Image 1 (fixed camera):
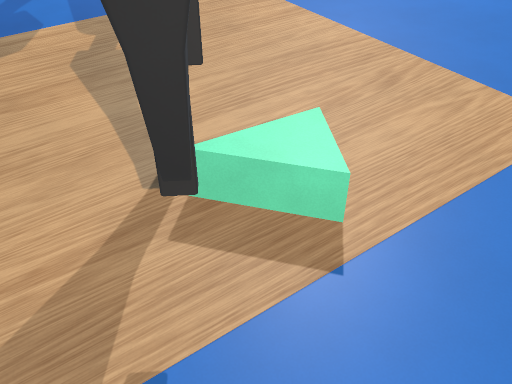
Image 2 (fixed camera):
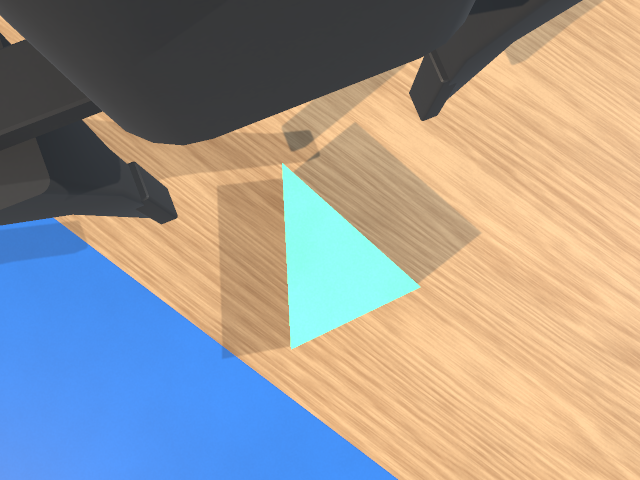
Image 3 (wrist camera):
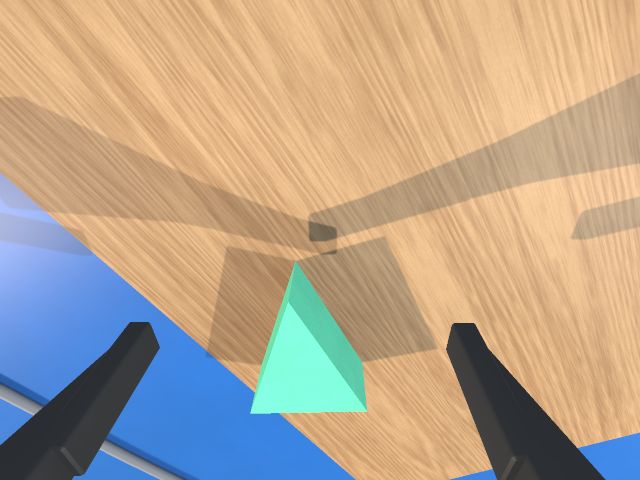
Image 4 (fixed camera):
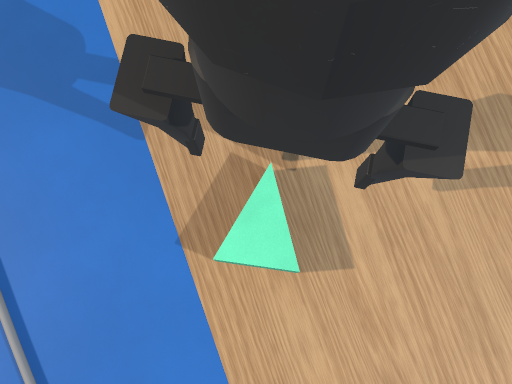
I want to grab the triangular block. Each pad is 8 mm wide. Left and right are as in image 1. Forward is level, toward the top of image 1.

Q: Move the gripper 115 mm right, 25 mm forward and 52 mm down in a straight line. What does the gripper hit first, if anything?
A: The table
